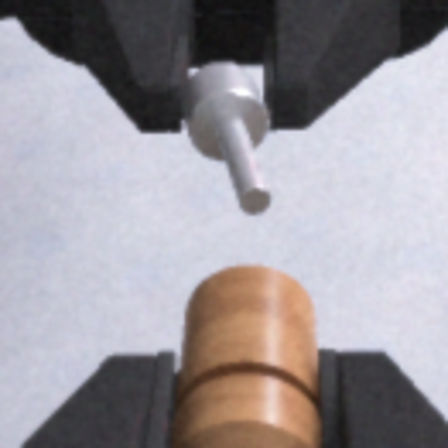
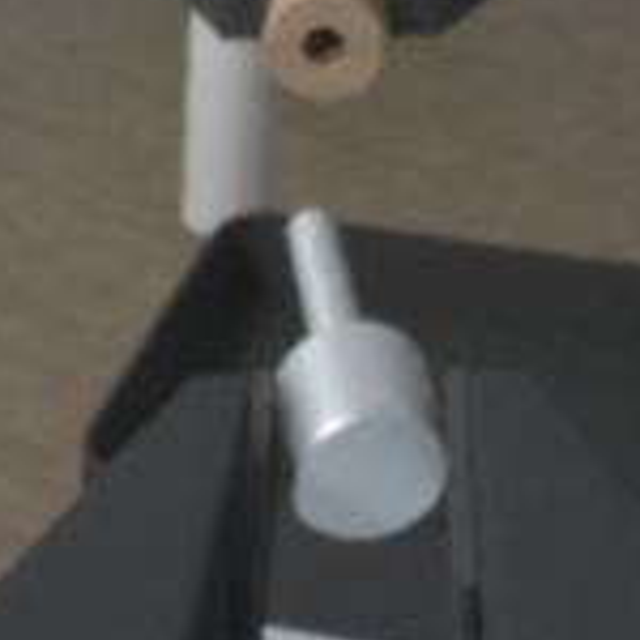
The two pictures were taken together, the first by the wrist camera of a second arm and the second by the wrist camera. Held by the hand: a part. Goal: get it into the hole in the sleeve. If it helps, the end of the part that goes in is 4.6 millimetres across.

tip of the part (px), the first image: [255, 201]
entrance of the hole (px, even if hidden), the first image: [250, 316]
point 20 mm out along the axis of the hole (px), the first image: [253, 209]
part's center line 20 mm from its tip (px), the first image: [231, 132]
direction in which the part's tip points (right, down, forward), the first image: [0.19, 0.33, -0.93]
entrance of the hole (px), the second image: [324, 47]
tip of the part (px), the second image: [311, 228]
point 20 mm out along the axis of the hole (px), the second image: [314, 136]
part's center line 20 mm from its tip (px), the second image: [346, 369]
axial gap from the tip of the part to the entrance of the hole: 29.0 mm
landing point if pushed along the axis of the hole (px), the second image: [326, 85]
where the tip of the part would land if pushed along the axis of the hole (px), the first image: [251, 351]

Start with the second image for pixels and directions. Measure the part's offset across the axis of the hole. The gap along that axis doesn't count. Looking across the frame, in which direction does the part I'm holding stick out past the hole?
To the right.

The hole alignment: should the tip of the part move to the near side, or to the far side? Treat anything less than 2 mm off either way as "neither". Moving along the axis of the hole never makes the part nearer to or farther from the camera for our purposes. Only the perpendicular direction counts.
near side

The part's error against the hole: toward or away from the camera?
Away

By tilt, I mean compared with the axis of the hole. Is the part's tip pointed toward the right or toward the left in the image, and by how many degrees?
Toward the left, 12°

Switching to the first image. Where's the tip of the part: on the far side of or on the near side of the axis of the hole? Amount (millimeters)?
5.0 mm to the far side

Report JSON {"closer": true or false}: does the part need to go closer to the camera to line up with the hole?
{"closer": true}

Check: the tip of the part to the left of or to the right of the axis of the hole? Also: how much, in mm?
0.3 mm right

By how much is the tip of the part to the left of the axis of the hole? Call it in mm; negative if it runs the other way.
-0.3
